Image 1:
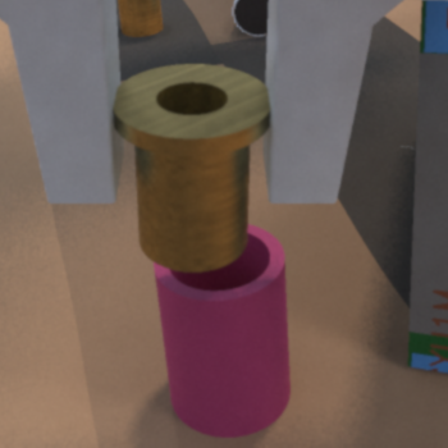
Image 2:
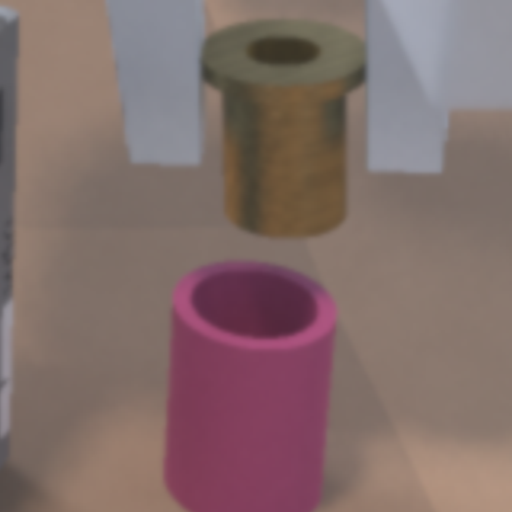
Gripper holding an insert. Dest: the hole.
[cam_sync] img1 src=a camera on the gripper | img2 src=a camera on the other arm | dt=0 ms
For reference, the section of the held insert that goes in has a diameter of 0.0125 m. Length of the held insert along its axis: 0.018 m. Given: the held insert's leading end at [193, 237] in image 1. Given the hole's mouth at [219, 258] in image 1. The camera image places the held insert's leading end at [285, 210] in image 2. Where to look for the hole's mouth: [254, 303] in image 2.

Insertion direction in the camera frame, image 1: [0.08, 0.90, 0.43]

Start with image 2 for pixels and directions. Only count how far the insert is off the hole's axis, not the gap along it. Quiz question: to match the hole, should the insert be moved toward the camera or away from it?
Toward it
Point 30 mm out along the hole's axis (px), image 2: [272, 41]
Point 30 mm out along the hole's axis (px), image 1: [199, 35]

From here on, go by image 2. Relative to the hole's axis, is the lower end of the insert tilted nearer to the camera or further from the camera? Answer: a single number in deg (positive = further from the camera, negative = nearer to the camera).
-2
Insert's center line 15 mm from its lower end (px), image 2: [283, 78]
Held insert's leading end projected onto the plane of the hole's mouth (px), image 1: [198, 290]
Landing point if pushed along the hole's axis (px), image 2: [280, 274]
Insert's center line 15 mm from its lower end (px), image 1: [192, 123]

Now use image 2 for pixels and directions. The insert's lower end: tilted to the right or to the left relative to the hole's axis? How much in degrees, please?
Right, 4 degrees

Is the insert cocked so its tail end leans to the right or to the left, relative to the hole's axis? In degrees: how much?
Left, 4 degrees

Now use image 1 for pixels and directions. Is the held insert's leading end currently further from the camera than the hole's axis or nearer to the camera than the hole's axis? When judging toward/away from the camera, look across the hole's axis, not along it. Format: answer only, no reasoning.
Nearer

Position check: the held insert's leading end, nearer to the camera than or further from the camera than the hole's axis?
Nearer

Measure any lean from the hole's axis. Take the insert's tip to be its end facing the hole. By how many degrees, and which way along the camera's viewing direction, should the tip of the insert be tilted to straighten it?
3° toward the camera

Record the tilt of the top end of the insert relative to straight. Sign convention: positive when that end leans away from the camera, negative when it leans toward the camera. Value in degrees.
-3°

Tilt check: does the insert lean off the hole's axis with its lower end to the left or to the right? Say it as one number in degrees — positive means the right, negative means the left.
-4

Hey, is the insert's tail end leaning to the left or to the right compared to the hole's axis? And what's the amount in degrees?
Right, 4 degrees
